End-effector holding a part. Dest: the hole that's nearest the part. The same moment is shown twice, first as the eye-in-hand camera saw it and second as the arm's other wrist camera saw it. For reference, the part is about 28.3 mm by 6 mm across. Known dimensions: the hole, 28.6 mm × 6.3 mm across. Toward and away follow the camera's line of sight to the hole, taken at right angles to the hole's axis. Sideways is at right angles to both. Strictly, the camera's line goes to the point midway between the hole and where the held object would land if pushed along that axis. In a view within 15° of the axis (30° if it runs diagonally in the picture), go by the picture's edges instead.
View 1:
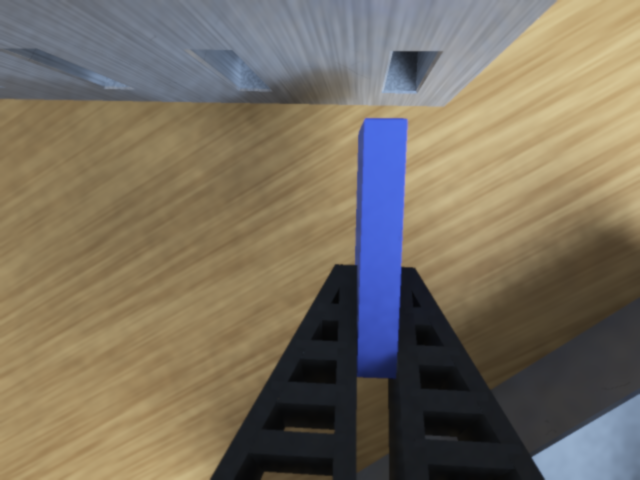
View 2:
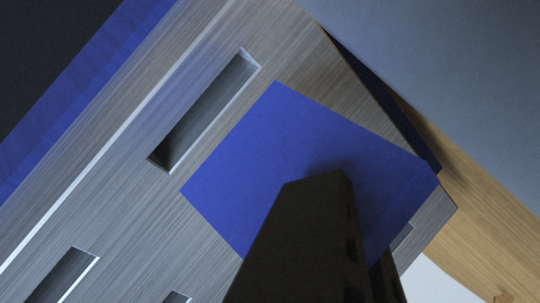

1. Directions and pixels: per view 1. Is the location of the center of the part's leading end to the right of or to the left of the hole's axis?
left
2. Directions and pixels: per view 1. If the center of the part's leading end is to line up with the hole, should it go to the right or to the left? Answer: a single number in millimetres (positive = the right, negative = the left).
4
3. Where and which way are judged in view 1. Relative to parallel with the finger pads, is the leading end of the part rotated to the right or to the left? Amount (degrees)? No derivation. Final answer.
0.9° left
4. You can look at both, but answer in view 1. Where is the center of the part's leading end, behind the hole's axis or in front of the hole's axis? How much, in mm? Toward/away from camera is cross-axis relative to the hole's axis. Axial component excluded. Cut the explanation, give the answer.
1 mm in front
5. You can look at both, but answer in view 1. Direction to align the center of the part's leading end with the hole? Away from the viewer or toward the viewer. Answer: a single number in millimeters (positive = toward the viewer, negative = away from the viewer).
-1
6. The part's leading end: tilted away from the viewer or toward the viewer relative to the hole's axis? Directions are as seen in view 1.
toward
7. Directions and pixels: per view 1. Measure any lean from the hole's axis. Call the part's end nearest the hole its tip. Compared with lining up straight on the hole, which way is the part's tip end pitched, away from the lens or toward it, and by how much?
Toward the lens, 2.6°
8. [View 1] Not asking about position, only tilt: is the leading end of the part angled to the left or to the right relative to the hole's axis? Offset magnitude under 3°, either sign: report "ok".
ok
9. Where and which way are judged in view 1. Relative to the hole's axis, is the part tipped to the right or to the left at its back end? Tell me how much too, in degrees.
0.7° right
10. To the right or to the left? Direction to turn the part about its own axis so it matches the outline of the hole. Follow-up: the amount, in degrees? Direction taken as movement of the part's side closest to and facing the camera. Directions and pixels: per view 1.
2.4° left
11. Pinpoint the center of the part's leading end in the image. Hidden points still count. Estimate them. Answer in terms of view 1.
(378,125)
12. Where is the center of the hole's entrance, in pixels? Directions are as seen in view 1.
(406,76)
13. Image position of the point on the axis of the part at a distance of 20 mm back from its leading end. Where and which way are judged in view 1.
(374,241)
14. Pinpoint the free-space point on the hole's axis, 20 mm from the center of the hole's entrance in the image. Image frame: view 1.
(399,195)
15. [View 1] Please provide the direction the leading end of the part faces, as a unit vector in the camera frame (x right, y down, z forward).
[0.01, -0.99, -0.17]
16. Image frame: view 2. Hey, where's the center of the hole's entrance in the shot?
(205,112)
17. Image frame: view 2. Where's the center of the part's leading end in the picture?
(235,142)
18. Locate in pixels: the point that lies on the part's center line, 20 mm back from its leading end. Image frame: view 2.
(294,187)
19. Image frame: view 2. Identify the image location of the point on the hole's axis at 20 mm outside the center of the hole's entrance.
(254,156)
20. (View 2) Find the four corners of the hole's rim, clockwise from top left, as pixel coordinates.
(241,49), (259,68), (169,173), (148,158)
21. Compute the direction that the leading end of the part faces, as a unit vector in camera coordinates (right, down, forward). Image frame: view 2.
[-0.55, -0.40, 0.74]
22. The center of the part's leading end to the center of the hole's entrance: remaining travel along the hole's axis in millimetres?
8 mm
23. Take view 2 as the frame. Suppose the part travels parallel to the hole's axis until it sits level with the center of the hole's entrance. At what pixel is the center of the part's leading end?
(216,125)
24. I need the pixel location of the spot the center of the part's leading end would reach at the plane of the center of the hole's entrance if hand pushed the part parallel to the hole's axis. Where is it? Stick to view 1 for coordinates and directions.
(380,75)
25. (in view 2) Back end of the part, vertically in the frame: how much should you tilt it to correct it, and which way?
2.5°, down
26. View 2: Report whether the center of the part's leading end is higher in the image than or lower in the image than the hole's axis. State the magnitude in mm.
0 mm
